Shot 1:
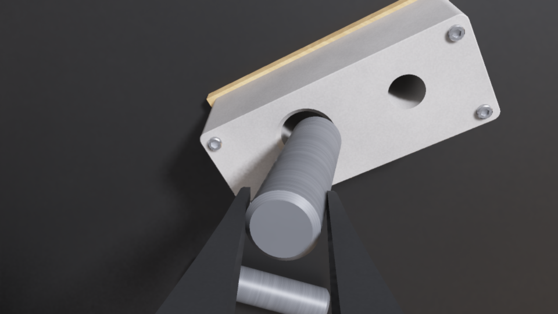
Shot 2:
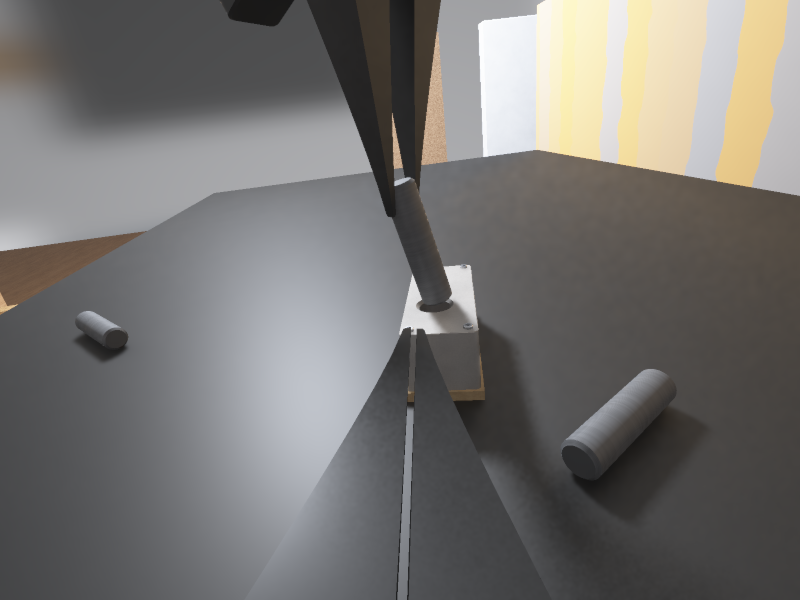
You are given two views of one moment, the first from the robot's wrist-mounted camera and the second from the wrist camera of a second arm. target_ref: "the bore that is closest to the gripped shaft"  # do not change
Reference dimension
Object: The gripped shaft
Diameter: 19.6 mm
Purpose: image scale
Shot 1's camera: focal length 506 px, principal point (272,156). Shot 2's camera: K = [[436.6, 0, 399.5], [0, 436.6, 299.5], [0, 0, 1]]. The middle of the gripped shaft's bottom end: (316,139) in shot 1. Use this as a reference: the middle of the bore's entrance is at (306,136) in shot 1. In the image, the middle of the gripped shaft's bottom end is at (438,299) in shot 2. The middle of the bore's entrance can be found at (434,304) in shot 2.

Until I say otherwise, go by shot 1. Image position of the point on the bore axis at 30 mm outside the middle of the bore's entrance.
(306,175)

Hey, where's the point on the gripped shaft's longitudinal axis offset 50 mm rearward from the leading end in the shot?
(297,188)

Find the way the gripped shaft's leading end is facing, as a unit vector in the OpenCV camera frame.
[0.20, -0.32, 0.93]

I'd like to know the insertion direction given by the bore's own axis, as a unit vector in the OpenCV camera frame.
[0.05, -0.48, 0.87]

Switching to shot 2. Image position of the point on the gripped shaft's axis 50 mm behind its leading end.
(412,227)

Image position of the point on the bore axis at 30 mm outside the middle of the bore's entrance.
(430,259)

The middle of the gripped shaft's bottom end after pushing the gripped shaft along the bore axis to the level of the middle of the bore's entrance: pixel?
(438,301)

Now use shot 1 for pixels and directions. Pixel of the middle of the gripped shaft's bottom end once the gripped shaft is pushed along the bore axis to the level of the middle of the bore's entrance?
(316,137)

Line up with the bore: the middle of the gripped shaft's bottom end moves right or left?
left

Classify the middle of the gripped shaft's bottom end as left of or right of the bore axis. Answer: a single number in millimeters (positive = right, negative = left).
4.1

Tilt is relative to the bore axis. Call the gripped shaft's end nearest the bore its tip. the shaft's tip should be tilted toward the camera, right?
yes

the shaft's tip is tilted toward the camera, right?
no

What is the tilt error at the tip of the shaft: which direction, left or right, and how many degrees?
Right, 8°

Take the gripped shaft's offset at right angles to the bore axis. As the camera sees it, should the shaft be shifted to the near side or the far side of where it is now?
the near side

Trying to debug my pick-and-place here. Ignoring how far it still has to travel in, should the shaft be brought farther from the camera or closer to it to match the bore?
Closer
